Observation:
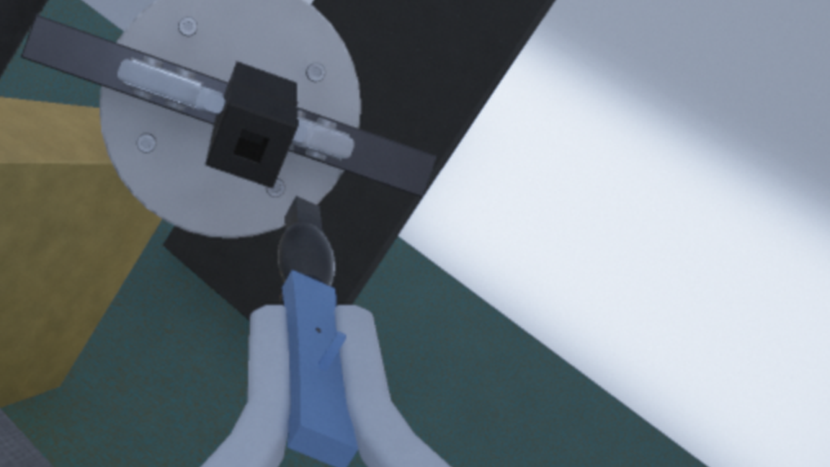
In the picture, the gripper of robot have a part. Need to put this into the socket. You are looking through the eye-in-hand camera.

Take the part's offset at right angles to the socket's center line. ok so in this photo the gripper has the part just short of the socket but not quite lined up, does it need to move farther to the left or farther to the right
farther to the left
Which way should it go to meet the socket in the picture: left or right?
Left
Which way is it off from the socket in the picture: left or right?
Right
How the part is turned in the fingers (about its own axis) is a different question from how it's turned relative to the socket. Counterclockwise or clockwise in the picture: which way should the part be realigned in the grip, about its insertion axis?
counterclockwise
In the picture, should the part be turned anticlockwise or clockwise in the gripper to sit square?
anticlockwise
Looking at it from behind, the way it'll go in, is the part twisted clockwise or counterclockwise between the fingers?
clockwise
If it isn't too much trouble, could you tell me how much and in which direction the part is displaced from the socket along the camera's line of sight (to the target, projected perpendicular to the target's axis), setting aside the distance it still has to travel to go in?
9.7 mm away from the camera
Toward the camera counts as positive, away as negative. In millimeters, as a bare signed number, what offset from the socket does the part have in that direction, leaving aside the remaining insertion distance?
-9.7
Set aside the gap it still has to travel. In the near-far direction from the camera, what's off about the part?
It's too far from the camera.
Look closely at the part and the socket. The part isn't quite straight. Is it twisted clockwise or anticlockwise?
clockwise
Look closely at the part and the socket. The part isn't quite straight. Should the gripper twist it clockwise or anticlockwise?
anticlockwise
